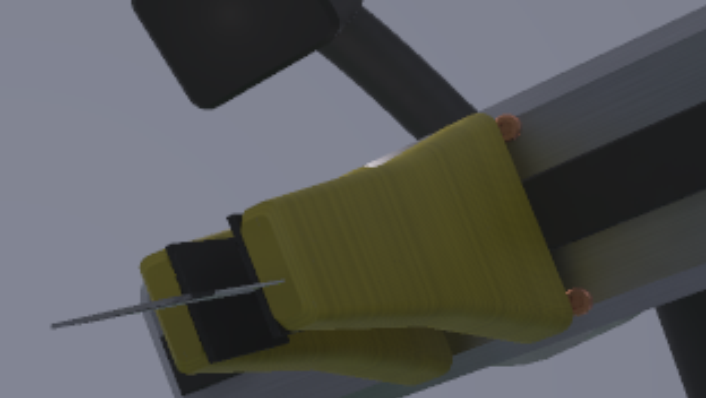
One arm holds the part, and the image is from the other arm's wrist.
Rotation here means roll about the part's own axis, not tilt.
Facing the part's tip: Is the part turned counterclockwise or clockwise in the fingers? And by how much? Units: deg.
10° clockwise
